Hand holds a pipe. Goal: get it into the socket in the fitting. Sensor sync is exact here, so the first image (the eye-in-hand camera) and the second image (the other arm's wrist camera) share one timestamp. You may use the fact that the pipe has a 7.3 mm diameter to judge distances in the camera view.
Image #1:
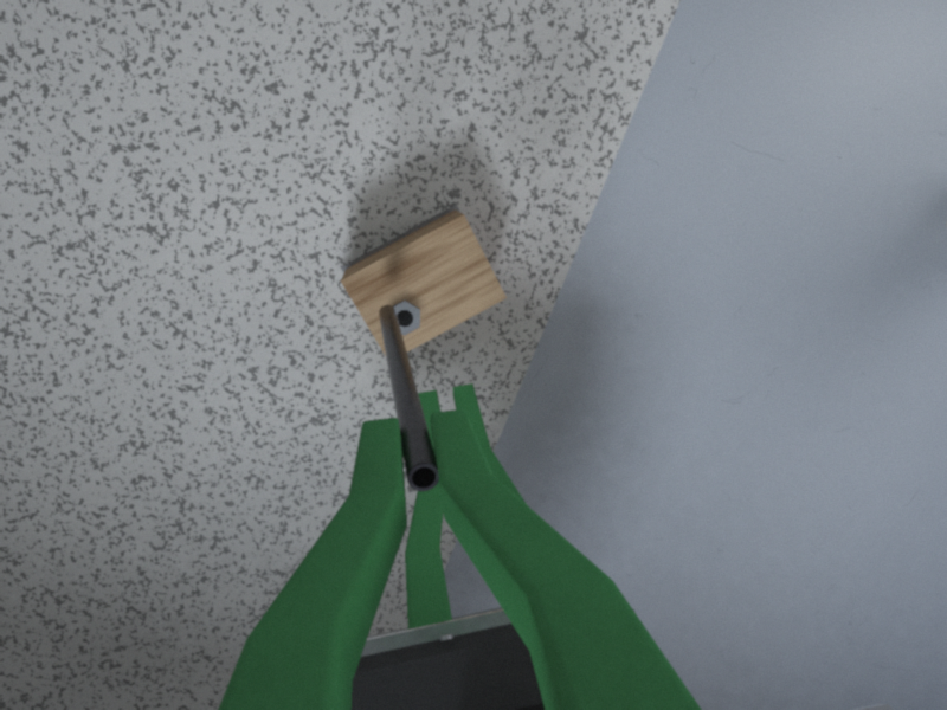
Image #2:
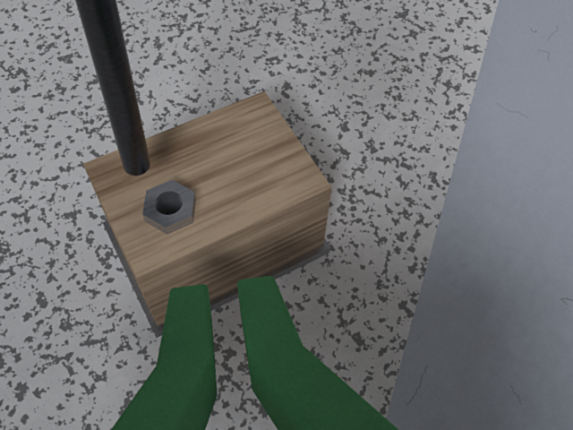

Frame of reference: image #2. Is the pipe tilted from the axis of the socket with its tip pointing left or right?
Left

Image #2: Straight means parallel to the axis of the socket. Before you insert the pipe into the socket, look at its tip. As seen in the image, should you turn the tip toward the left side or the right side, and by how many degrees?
The right side, 2.0 degrees

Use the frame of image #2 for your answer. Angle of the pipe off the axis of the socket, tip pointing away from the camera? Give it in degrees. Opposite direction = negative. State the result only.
4.5

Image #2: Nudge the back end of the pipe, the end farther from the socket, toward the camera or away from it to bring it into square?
Away from it

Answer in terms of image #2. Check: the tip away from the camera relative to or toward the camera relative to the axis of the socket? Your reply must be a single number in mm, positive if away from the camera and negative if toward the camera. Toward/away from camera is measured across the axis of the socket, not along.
7

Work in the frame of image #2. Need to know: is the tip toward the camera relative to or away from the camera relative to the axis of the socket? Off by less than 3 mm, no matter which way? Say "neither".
Away
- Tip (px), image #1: (387, 313)
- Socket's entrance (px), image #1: (404, 318)
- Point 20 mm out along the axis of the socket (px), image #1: (405, 329)
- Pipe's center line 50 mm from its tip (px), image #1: (396, 353)
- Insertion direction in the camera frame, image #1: [-0.14, -0.27, 0.95]
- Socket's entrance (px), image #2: (168, 202)
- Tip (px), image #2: (136, 164)
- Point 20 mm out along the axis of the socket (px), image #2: (157, 160)
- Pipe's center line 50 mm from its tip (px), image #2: (103, 29)
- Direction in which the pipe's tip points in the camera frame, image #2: [-0.08, 0.46, 0.89]
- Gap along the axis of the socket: 12 mm
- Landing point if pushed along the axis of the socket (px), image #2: (144, 187)
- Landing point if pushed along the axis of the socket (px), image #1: (387, 307)
